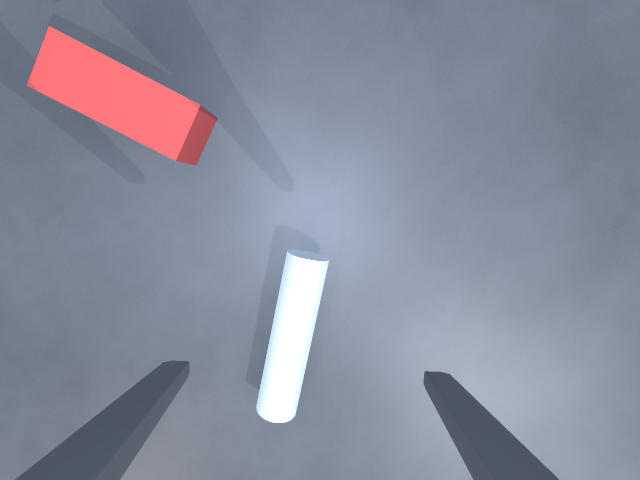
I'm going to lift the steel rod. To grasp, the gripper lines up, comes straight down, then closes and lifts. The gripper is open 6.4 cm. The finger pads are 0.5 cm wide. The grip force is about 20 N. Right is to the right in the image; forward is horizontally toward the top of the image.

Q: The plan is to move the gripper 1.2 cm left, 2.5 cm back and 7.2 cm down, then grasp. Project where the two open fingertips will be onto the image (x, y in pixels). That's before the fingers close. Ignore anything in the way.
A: (223, 339) and (352, 345)

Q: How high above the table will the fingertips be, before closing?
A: 1.1 cm

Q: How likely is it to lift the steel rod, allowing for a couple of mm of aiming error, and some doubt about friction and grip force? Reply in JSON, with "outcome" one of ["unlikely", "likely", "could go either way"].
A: {"outcome": "likely"}
